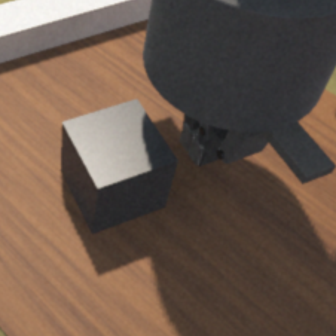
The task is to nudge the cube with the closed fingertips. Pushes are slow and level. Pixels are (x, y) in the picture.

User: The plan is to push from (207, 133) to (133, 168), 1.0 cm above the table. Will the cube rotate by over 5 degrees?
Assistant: No
